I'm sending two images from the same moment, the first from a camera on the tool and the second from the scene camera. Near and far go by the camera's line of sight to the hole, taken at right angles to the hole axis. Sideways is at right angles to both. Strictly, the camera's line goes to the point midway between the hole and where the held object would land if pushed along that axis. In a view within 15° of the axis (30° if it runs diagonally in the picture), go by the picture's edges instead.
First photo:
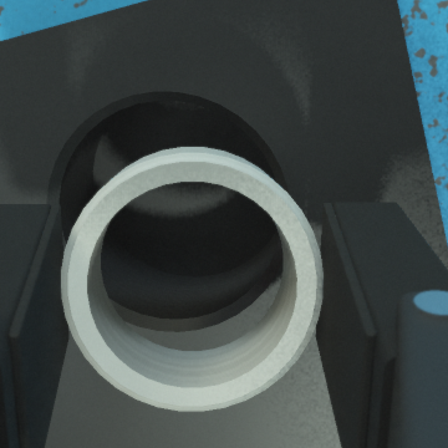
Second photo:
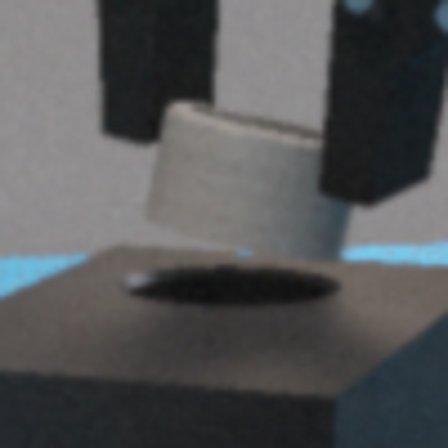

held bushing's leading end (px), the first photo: [191, 262]
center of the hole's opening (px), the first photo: [166, 216]
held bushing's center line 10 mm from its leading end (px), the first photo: [192, 275]
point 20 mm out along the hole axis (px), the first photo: [138, 258]
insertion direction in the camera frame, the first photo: [0.16, -0.29, 0.94]
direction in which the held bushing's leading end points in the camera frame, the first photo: [0.01, -0.15, 0.99]
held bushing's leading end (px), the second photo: [242, 237]
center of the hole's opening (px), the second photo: [229, 285]
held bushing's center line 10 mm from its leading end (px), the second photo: [257, 172]
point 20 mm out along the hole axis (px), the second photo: [230, 156]
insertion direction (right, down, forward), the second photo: [0.00, 0.97, 0.23]
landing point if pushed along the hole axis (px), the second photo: [242, 292]
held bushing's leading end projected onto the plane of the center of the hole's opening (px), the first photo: [201, 244]
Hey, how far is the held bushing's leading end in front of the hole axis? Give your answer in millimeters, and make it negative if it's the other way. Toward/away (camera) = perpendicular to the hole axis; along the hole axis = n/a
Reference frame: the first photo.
-1
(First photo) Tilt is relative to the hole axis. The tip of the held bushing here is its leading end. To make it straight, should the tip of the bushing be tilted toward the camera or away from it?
The tip should be tilted 12° toward the camera.
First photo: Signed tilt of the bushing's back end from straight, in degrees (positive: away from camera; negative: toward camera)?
-12°
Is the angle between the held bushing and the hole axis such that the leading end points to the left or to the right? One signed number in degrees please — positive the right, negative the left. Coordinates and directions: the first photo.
-3
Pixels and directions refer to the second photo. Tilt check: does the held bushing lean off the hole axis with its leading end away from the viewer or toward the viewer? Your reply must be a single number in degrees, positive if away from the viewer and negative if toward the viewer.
-2
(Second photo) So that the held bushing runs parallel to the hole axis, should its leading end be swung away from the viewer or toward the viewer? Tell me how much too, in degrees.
2° away
